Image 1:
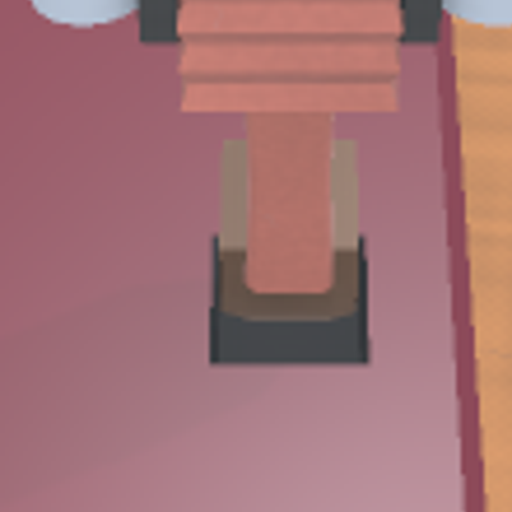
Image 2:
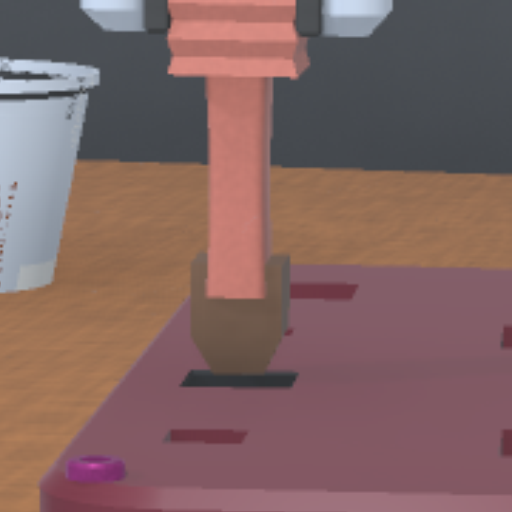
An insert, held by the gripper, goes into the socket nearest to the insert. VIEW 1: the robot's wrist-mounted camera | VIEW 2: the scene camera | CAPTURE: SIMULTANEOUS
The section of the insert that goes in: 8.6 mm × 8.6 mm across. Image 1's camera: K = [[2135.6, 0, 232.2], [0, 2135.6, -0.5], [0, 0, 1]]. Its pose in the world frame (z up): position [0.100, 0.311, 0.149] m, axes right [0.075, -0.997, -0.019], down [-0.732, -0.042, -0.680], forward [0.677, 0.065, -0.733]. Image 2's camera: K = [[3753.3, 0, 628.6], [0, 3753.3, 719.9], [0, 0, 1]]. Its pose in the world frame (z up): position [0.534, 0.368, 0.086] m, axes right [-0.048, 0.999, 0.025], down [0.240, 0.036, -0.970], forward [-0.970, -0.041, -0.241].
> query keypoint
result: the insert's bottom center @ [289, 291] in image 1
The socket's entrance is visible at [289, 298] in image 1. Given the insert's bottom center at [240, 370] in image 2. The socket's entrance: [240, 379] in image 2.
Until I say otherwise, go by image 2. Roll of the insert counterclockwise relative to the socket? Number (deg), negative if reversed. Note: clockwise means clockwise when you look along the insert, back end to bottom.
0
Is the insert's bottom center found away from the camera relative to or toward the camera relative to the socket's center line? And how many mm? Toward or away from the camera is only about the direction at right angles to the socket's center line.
0.0 mm
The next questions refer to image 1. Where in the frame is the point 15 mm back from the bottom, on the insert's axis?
[289, 149]
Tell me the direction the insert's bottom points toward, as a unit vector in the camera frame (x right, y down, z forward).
[0.02, 0.68, 0.73]
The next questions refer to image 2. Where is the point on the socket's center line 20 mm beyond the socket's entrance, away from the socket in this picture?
[240, 167]
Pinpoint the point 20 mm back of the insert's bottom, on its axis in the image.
[240, 158]
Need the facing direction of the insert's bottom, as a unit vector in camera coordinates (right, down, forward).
[-0.02, 0.97, 0.24]
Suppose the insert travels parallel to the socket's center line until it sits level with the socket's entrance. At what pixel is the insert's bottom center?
[240, 379]
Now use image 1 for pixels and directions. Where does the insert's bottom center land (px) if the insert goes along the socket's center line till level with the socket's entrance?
[289, 298]
